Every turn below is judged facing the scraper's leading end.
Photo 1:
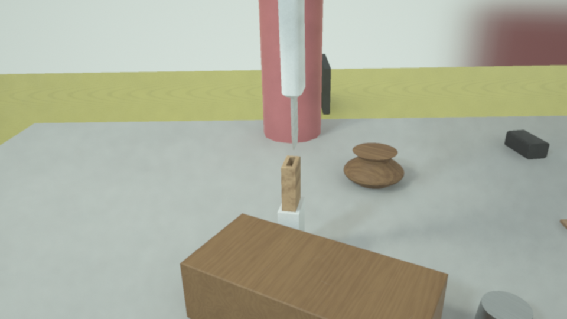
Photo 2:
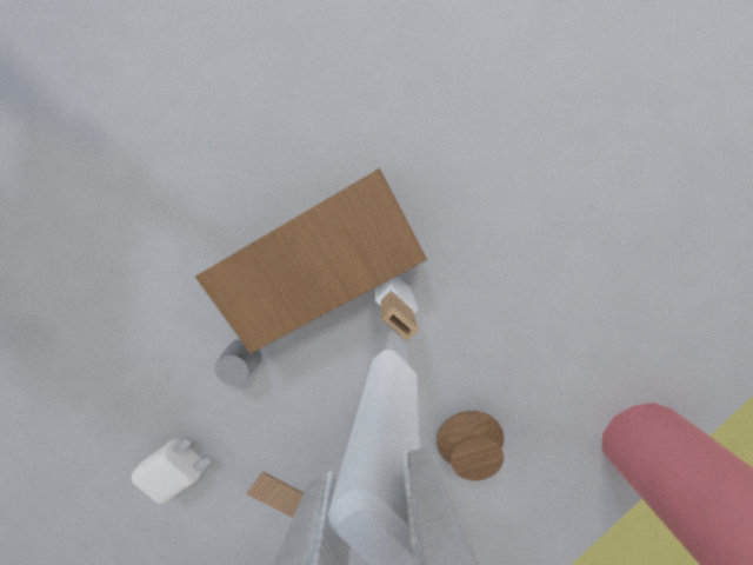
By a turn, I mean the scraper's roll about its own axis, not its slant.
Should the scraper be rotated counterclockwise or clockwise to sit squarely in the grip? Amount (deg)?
Counterclockwise, 25.5°
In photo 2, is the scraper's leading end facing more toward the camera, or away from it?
Away
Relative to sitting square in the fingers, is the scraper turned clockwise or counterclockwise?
Clockwise
